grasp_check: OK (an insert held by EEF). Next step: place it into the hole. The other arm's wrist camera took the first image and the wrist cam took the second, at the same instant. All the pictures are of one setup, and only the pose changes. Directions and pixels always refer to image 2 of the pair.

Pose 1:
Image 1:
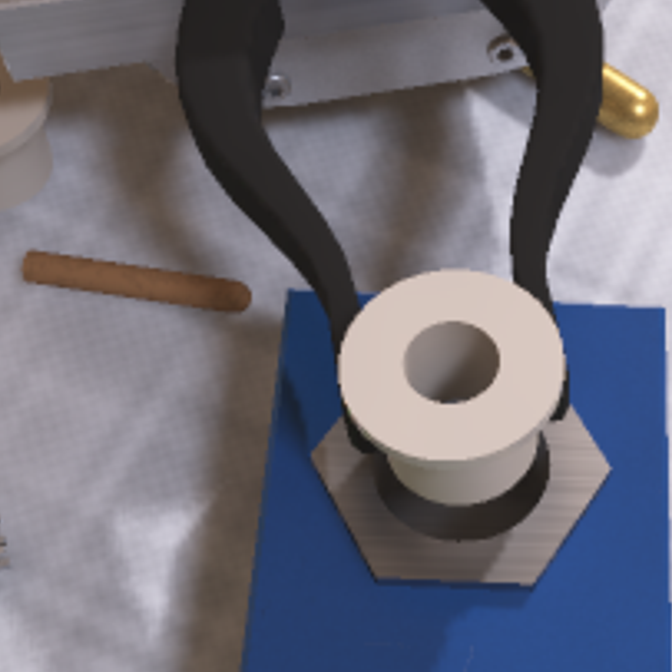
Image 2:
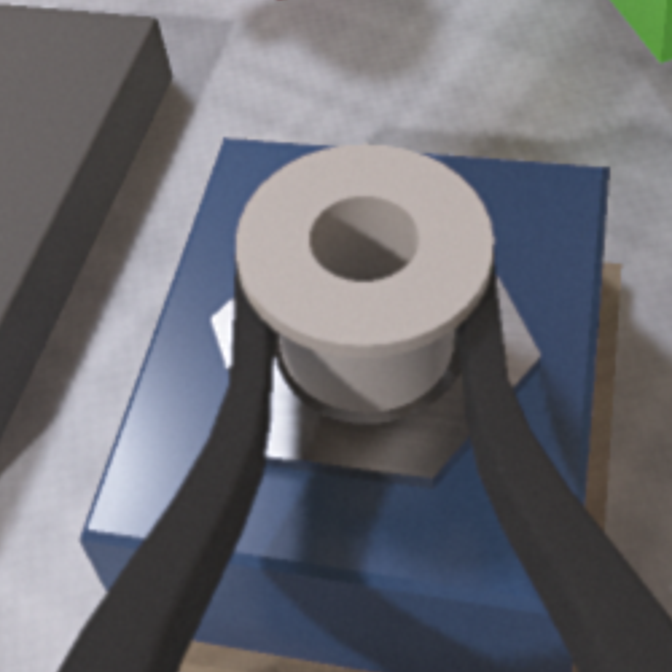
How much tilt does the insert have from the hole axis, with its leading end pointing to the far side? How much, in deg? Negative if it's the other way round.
1
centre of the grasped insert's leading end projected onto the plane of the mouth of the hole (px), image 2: [368, 351]

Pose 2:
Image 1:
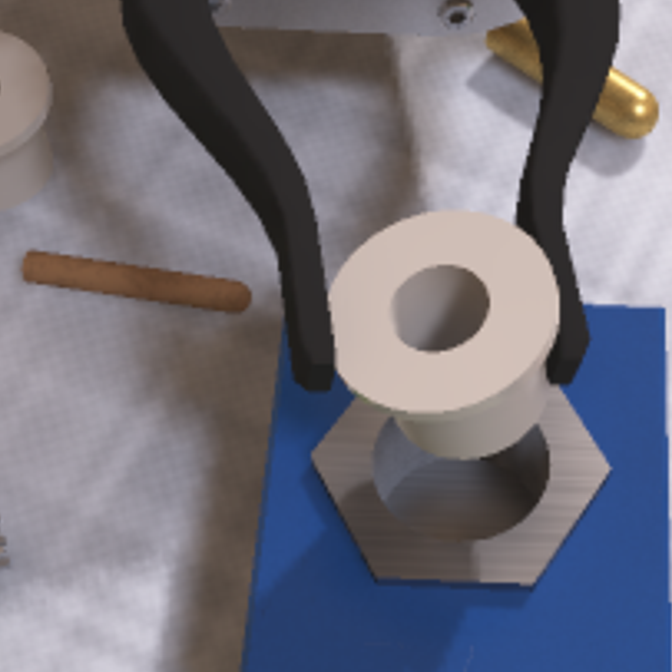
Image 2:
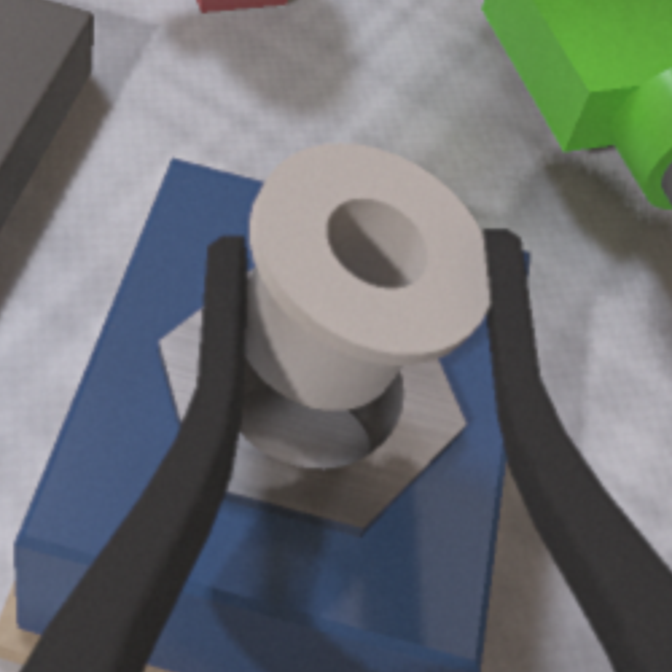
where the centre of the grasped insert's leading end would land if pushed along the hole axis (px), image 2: [300, 398]

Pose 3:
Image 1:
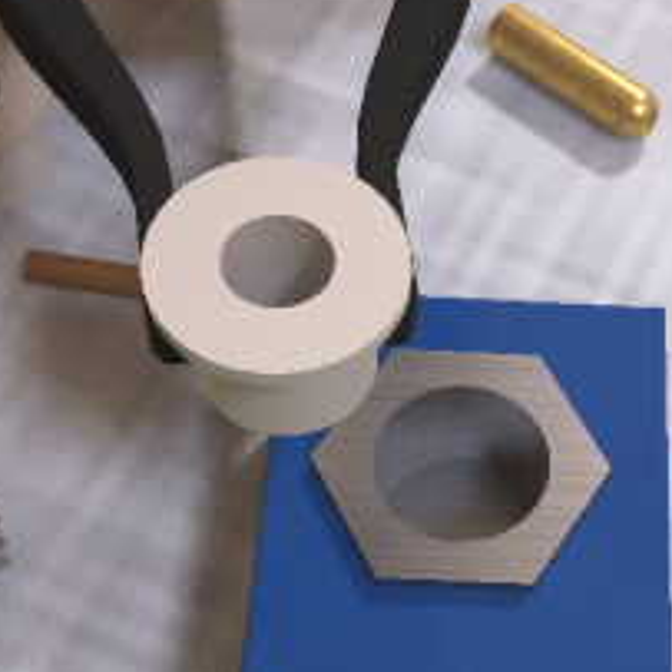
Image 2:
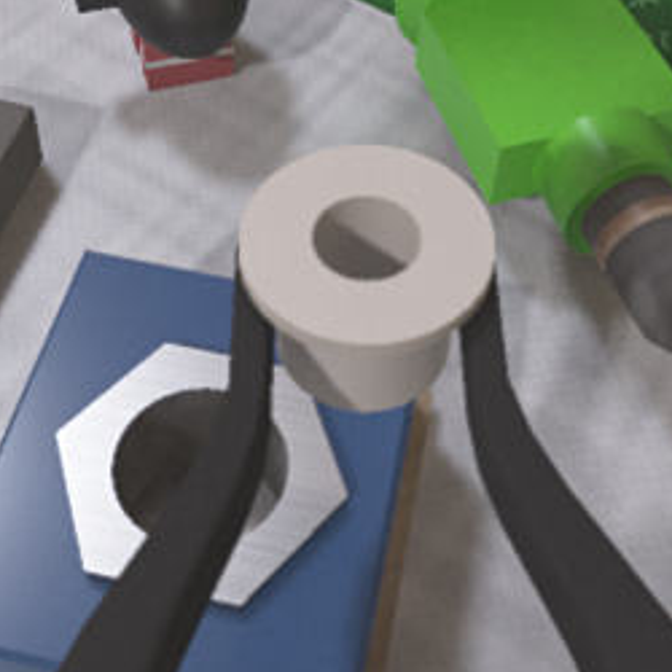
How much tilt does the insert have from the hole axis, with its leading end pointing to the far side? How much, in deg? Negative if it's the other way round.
0
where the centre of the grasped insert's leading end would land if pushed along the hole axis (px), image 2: [349, 466]

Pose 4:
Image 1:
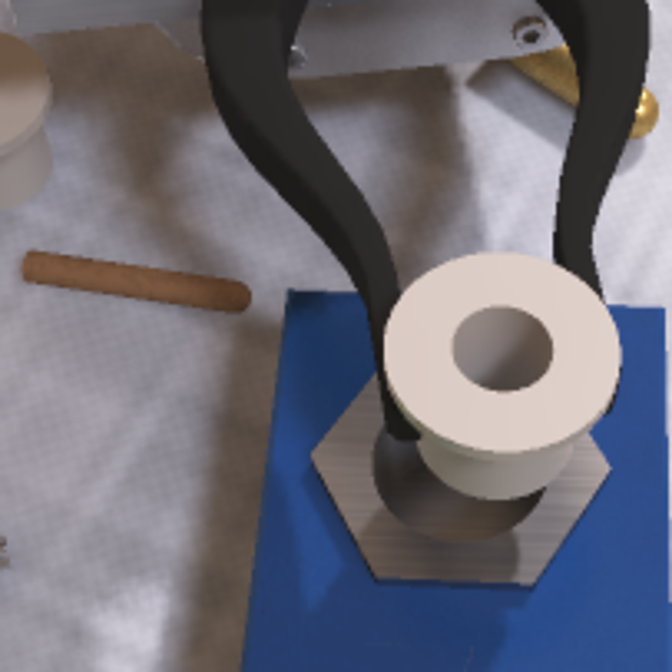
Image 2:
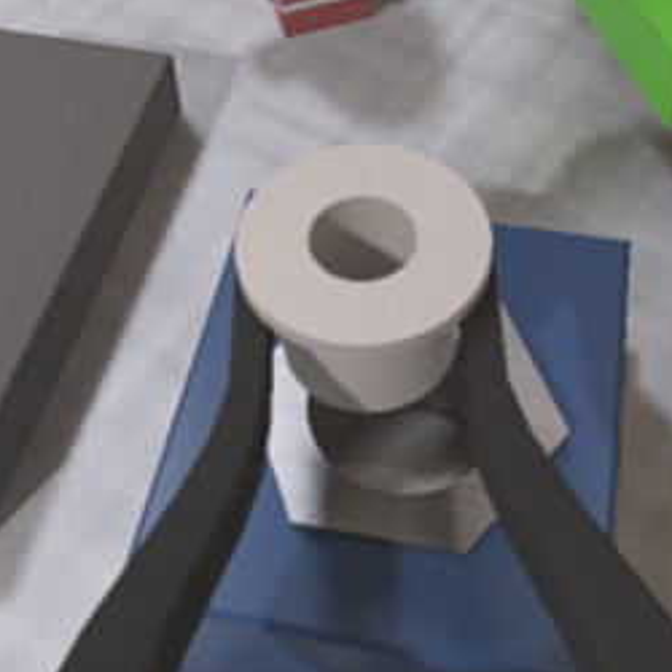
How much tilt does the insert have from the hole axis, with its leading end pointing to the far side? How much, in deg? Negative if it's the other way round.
0
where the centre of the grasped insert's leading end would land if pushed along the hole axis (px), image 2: [369, 389]
